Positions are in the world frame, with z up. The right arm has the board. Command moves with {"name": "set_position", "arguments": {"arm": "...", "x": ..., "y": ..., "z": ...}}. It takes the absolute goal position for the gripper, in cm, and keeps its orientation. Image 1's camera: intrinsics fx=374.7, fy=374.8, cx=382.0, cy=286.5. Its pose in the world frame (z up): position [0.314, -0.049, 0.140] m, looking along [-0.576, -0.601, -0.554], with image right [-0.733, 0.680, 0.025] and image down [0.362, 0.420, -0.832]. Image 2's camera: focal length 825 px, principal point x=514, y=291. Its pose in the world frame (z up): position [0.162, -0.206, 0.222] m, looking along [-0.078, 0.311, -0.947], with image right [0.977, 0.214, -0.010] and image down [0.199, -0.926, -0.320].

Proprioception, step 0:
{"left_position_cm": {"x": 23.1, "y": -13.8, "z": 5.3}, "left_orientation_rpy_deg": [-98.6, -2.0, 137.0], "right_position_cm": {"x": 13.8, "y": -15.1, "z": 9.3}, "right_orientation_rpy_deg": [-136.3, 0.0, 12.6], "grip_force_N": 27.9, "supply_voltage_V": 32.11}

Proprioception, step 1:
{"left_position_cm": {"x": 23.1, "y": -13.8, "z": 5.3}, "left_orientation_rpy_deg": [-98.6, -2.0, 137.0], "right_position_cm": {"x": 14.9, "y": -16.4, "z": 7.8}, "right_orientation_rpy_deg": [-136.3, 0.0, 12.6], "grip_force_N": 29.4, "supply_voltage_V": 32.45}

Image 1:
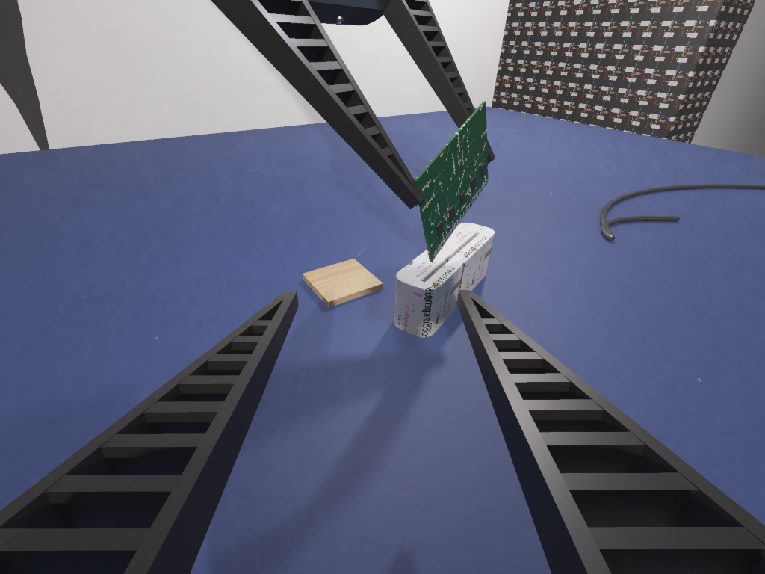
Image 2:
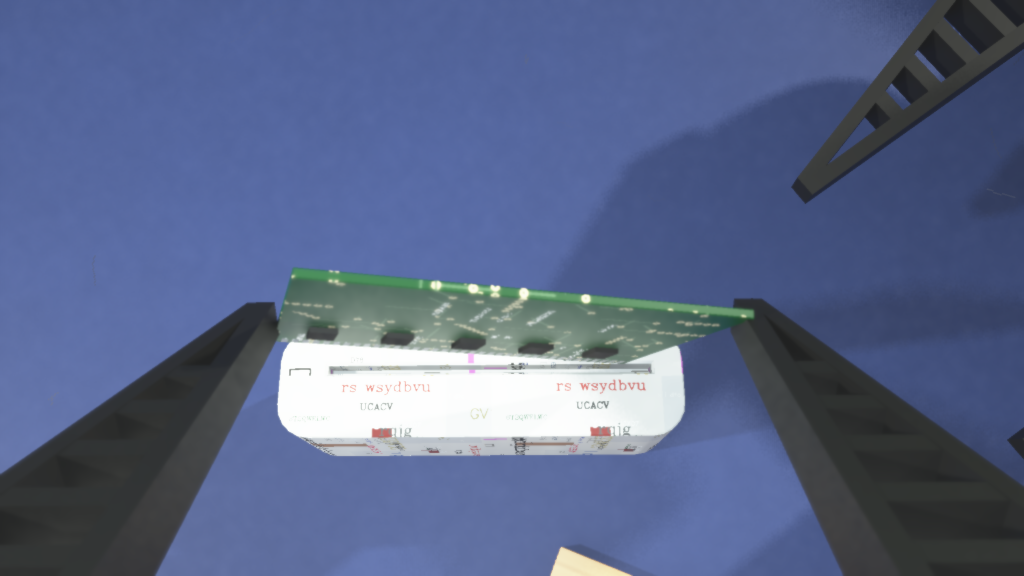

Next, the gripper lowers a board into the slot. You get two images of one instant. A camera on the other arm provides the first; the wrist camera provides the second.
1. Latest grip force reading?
29.4 N
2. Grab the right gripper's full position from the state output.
{"x": 14.9, "y": -16.4, "z": 7.8}
